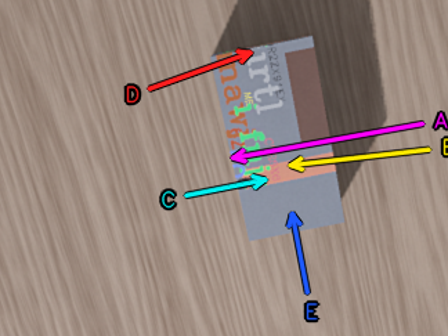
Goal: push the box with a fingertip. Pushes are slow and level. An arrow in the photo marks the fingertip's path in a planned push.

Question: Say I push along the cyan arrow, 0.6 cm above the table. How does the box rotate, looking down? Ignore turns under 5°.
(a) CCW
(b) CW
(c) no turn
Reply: a
